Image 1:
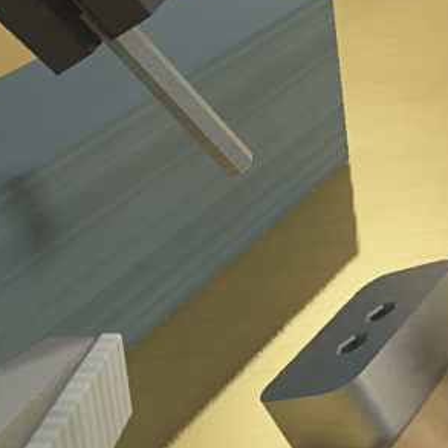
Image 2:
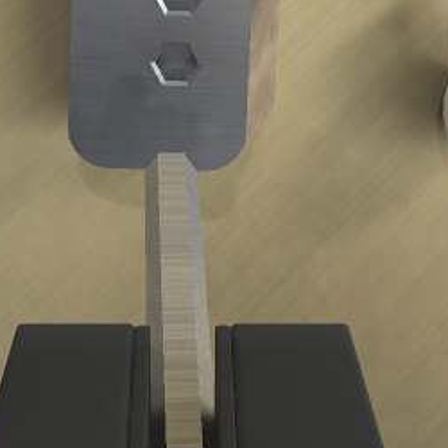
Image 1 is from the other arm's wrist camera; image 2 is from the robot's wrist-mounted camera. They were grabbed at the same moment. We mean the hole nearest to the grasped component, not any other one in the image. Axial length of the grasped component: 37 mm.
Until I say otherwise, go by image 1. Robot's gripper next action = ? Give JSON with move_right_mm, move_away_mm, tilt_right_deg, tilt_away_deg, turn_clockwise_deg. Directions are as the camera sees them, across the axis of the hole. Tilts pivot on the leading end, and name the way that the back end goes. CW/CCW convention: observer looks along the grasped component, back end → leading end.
{"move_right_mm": 0.5, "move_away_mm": -0.7, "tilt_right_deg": 11, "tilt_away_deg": 13, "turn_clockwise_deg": 2}
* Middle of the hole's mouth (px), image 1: (352, 343)
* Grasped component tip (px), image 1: (242, 166)
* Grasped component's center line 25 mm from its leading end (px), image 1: (145, 61)
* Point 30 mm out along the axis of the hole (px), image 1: (272, 210)
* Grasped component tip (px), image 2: (170, 169)
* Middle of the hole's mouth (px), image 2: (176, 63)
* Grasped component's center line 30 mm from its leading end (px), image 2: (181, 399)
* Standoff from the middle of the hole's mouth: 39.5 mm
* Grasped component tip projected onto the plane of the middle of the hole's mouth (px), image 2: (170, 63)
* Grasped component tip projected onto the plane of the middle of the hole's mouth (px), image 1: (349, 343)

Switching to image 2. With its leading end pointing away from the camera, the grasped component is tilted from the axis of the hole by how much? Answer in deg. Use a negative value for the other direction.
-17.2

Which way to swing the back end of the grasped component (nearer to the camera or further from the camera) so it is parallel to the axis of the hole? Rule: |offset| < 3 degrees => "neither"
Nearer

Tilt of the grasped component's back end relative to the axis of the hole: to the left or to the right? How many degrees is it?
Right, 1.7 degrees

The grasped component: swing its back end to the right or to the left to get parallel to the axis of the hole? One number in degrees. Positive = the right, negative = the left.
-1.7
